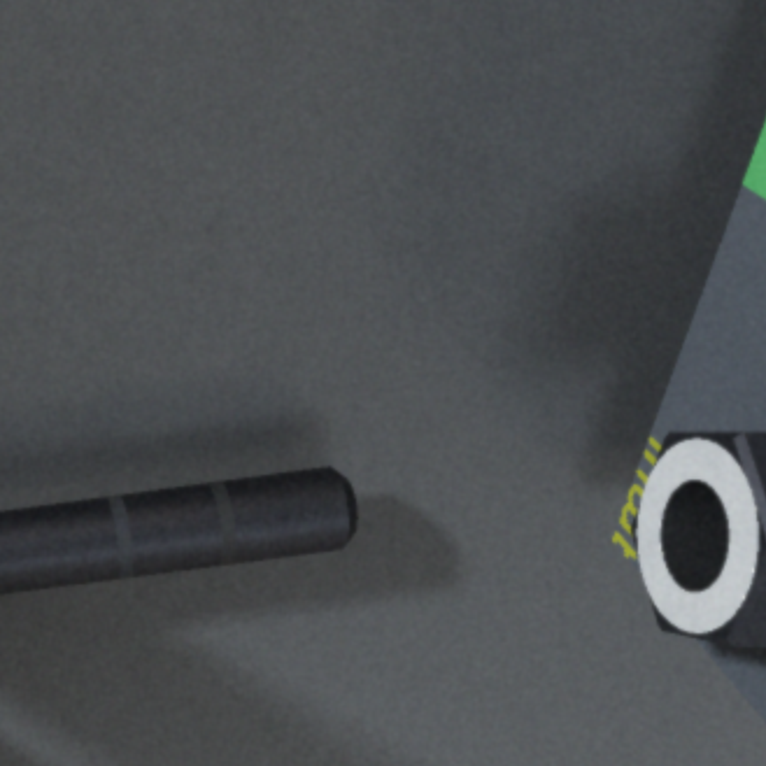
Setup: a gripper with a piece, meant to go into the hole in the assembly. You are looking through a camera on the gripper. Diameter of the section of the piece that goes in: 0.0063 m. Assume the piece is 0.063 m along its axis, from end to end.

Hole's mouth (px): (694, 536)
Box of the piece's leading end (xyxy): [338, 477, 357, 535]
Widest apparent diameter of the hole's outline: 114 px
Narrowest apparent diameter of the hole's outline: 70 px
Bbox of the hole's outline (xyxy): [660, 479, 730, 592]
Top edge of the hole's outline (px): (693, 479)
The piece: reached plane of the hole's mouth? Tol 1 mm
No
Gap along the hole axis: 11.6 mm
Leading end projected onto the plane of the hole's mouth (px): (505, 505)
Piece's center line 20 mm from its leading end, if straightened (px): (78, 508)
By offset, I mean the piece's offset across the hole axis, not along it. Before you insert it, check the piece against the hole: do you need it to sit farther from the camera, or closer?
Closer
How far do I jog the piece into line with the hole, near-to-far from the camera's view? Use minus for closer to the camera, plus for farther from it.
-22.7 mm
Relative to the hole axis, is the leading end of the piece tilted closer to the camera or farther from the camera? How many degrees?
Closer, 4°
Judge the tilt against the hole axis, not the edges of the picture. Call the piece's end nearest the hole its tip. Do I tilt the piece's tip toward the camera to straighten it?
No.
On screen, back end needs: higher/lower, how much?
Higher, 7°
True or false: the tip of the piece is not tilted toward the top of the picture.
False
